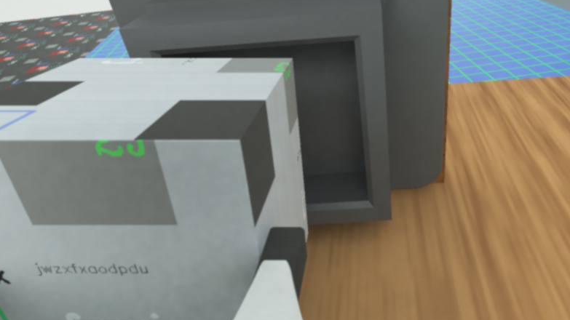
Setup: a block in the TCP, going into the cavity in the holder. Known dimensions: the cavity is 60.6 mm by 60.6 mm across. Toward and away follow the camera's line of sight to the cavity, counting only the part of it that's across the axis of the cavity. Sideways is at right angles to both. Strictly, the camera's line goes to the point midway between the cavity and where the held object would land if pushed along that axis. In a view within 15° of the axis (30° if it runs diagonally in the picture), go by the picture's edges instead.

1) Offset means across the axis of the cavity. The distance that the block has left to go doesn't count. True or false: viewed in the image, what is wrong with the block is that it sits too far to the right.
False
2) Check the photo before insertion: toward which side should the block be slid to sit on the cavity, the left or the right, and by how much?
The right, 17.2 mm
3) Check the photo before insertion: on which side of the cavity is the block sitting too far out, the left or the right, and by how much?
The left, 17.2 mm
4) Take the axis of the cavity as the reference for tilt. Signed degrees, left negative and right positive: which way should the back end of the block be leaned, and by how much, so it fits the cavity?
+2.8°
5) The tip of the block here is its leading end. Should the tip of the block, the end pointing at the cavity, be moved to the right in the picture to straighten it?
No
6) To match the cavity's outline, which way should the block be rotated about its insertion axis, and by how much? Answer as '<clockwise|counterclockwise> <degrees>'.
counterclockwise 4.0
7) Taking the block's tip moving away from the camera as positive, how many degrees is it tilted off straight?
4.1°
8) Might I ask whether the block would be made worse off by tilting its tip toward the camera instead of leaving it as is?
No
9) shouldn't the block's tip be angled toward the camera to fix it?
yes
